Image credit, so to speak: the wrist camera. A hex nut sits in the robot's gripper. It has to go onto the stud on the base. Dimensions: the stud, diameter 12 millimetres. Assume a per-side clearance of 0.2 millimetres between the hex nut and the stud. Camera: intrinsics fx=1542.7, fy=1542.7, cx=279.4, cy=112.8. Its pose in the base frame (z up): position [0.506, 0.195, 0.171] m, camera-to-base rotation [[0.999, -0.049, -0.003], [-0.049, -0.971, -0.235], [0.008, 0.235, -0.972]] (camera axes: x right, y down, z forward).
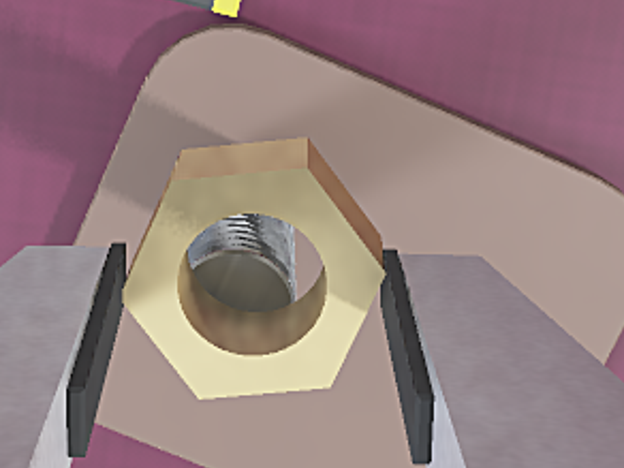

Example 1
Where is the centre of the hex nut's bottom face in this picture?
(256, 246)
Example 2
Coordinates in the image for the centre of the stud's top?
(233, 310)
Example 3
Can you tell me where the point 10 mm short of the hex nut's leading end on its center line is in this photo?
(252, 284)
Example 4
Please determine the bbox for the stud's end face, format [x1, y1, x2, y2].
[170, 250, 296, 369]
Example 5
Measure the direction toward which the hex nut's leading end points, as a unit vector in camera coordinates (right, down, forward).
[0.02, -0.23, 0.97]
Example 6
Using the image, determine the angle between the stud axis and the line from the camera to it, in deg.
21
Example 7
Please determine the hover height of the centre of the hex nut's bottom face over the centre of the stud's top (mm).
2.0
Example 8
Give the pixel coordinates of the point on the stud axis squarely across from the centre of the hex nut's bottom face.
(232, 318)
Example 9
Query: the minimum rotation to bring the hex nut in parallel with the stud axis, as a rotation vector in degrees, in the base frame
[0, 2, 0]
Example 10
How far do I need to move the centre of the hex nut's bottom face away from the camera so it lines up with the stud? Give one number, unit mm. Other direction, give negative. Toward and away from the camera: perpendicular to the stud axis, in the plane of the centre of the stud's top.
6.9
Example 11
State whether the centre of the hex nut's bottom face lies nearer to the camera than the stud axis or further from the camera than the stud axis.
Nearer
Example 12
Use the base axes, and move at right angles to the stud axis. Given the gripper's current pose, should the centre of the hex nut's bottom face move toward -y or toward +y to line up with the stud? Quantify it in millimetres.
6.7 mm -y
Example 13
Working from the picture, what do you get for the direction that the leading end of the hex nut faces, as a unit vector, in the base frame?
[0.03, 0.00, -1.00]
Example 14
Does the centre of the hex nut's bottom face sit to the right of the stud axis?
Yes
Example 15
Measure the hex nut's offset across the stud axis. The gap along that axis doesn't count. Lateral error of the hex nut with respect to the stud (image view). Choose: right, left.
Right
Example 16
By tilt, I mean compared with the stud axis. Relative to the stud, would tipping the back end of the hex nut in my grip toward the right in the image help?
Yes
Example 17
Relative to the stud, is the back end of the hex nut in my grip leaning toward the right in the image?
No
